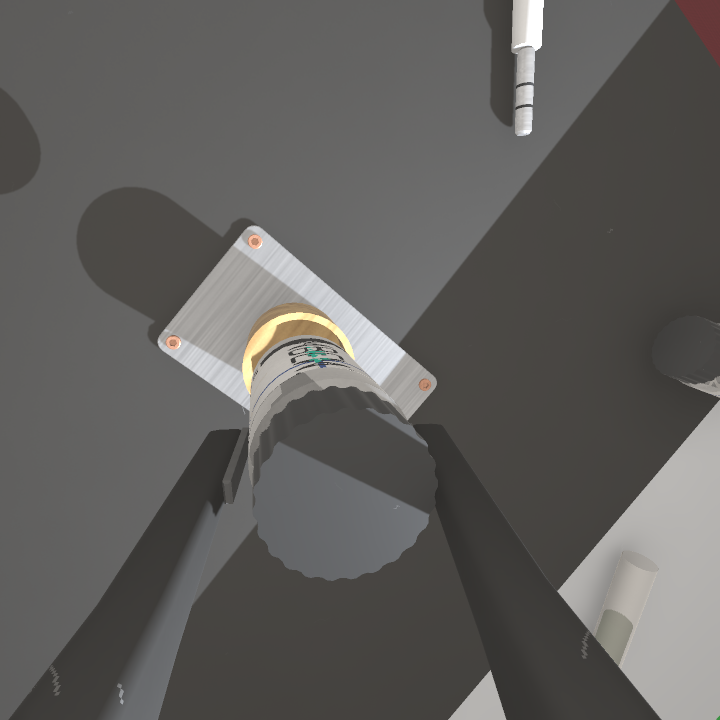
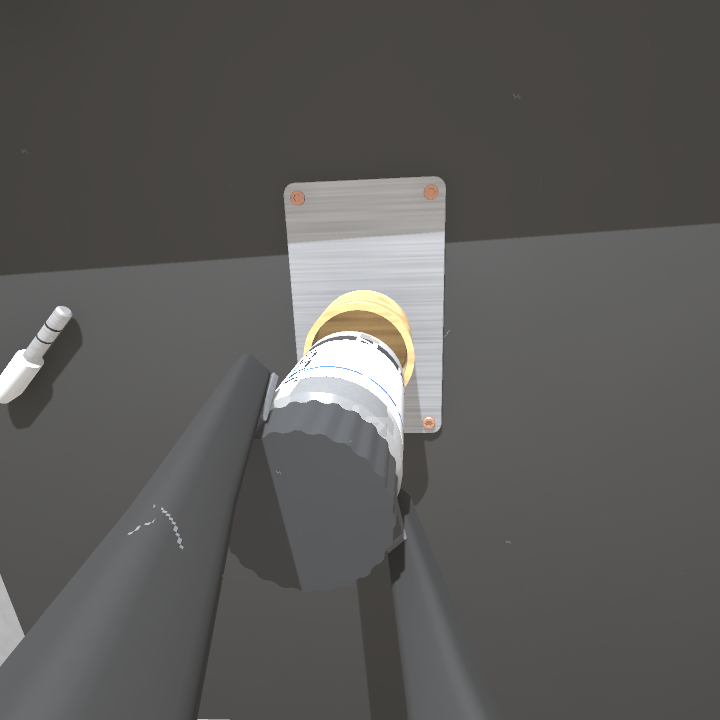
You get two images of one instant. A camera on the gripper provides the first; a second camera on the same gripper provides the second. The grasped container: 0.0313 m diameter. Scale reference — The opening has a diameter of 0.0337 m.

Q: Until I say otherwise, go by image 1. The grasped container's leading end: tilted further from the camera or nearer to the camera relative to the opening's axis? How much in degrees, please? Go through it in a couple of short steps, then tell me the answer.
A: If it were straight, the grasped container would be seen about 18° from end-on
It's seen about 17° from end-on
Its back end leans 18 - 17 = 1° nearer to the camera, so its leading end points further from the camera
So: 1° further
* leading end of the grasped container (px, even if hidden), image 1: (305, 386)
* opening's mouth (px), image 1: (300, 368)
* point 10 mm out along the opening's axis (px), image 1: (302, 376)
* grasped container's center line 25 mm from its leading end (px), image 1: (316, 414)
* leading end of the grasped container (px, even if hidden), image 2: (351, 380)
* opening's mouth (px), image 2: (358, 358)
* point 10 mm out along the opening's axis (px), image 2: (356, 367)
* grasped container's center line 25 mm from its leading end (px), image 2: (339, 415)
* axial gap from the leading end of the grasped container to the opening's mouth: 22.2 mm
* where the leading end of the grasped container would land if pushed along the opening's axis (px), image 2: (357, 358)
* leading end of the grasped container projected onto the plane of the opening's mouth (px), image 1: (300, 367)
